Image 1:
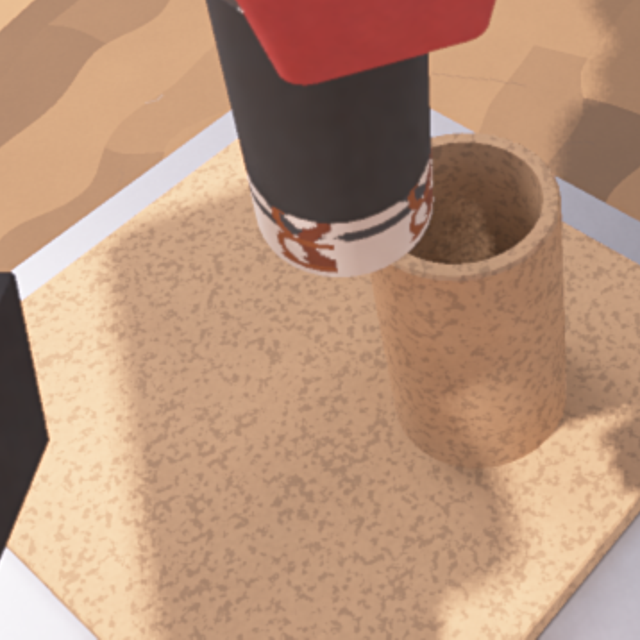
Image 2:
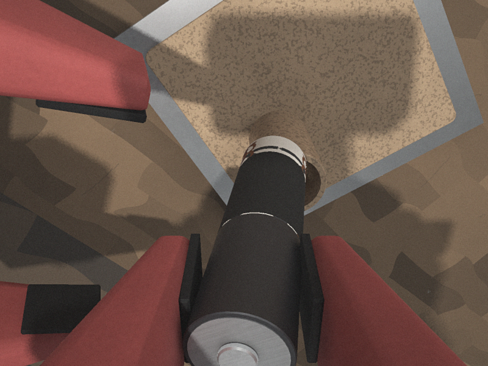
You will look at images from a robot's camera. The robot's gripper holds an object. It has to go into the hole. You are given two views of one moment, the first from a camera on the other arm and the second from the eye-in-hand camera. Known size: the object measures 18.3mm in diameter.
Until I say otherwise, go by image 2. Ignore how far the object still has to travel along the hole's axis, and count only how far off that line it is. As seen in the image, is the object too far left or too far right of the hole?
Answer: Too far left

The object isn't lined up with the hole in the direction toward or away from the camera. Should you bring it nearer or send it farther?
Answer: Farther

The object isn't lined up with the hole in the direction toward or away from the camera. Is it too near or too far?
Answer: Too near

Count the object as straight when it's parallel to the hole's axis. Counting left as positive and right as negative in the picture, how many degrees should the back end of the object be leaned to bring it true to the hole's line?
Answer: -11°
